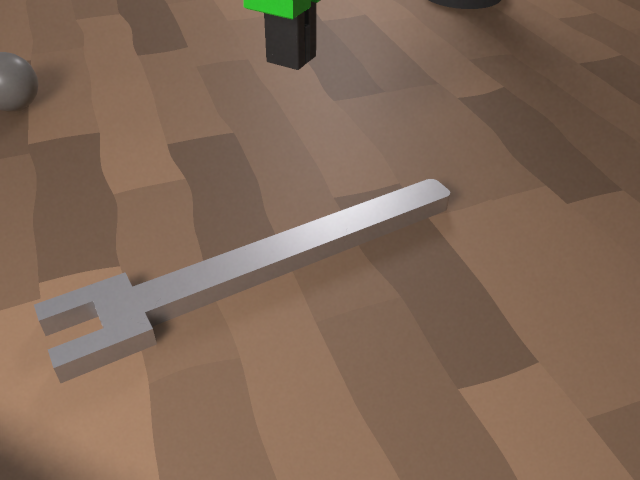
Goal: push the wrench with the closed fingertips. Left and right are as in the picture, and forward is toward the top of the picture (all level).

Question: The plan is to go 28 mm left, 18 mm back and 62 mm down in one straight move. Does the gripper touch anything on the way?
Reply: No.
